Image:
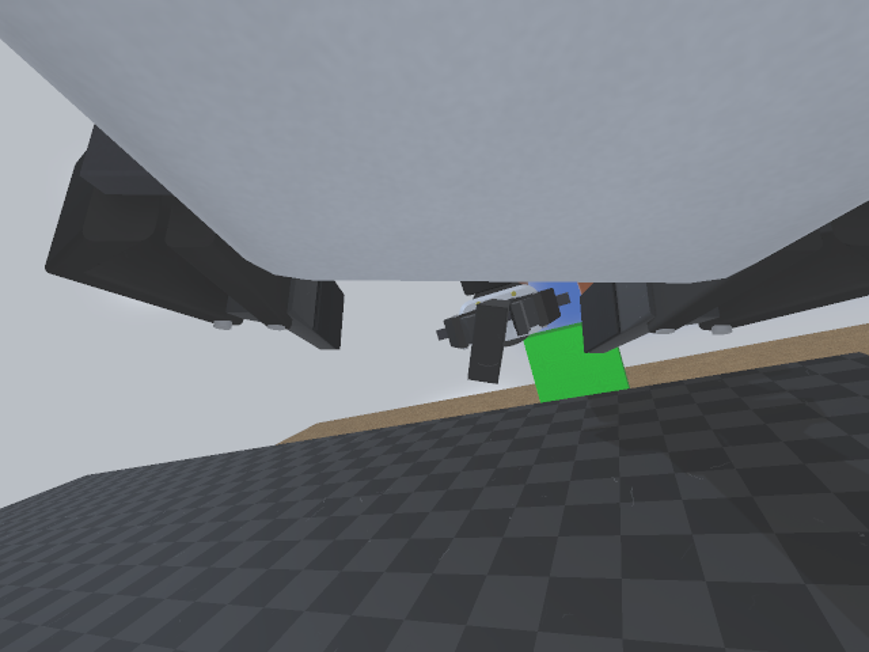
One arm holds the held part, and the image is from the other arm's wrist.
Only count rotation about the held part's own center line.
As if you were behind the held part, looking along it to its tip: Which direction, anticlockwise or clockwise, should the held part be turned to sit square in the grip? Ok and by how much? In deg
23.6 degrees clockwise

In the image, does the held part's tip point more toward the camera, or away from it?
Toward

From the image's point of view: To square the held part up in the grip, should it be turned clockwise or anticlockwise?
Anticlockwise

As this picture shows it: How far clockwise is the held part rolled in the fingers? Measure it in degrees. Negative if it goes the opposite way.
+23.6

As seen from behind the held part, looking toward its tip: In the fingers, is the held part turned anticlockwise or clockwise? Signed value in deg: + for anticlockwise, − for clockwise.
+23.6
